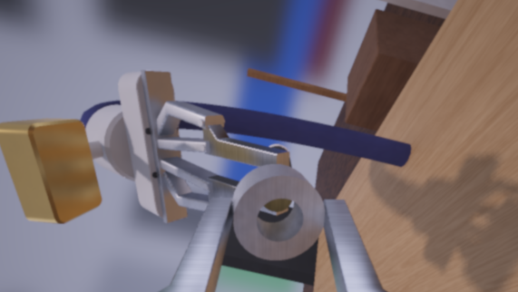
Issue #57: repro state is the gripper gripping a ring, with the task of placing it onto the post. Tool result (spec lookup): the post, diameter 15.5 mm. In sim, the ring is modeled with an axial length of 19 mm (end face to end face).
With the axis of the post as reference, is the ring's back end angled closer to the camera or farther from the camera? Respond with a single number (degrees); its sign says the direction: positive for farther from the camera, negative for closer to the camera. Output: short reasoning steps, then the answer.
Leading end at (273, 203)
10 mm back along its center line: (276, 212)
If it were straight, that would be at (273, 212)
The difference has a component of 0.2 px farther from the camera
At about 2.13 px/mm, that's 0.2 / 2.13 = 0.1 mm
Its back end leans asin(0.1 / 10) = 1° that way, so its leading end points closer to the camera
=> 1
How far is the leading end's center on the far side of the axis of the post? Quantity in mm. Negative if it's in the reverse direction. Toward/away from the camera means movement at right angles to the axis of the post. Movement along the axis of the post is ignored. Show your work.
Leading end at (273, 203), post at (276, 196)
Gap along the axis ≈ 3.7 mm
Pushed straight on, it lands at (273, 201)
Its miss has a component of 4.2 px farther from the camera
Scale that way ≈ 1.98 px/mm
Offset = 4.2 / 1.98 = 2.1 mm
=> 2.1
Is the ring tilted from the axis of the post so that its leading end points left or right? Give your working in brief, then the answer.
Leading end at (273, 203)
10 mm back along its center line: (276, 212)
If it were straight, that would be at (273, 212)
The difference has a component of 3.7 px right
At about 2.31 px/mm, that's 3.7 / 2.31 = 1.6 mm
Its back end leans asin(1.6 / 10) = 9° that way, so its leading end points left
=> Left
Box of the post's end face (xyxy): [260, 181, 292, 211]
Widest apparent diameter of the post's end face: 33 px
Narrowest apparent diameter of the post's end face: 31 px
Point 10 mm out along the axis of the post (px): (276, 204)
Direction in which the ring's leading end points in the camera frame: [-0.16, -0.40, 0.90]
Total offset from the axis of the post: 2.6 mm
